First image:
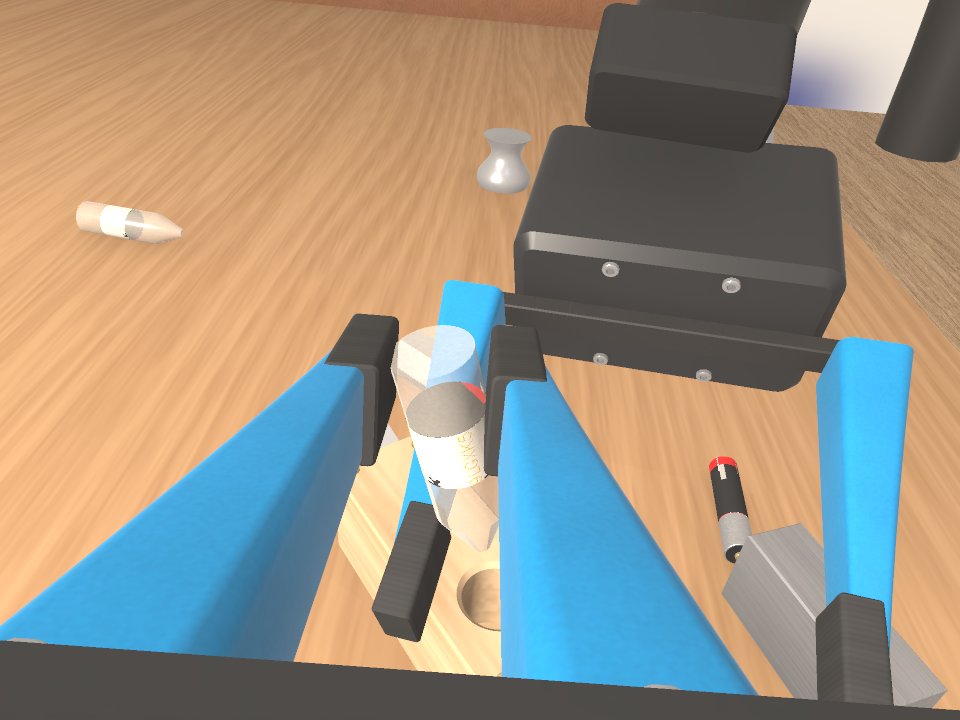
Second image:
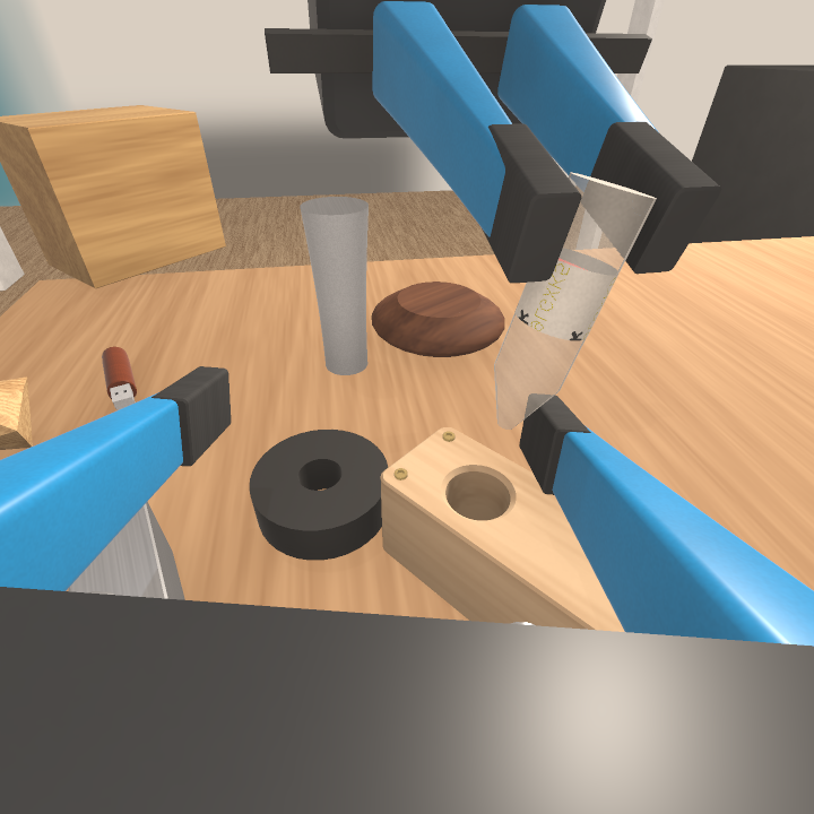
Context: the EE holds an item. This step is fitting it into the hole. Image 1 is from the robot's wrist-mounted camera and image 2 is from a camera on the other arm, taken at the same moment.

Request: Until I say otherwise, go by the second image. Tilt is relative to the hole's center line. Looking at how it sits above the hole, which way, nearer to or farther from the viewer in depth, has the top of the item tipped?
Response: Away from the viewer
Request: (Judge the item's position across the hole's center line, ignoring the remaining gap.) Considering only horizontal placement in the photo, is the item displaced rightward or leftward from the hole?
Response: It's displaced rightward.
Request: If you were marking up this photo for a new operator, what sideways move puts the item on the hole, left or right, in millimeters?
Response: Left, 4.0 mm
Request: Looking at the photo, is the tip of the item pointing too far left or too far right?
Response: It's pointing too far left.
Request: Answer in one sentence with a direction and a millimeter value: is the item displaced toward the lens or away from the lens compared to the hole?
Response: It is displaced 4.6 mm away from the lens.
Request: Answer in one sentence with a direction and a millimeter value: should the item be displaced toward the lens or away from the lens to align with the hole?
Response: It should be displaced 4.6 mm toward the lens.
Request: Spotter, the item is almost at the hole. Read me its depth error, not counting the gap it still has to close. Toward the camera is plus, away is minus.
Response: -4.6 mm
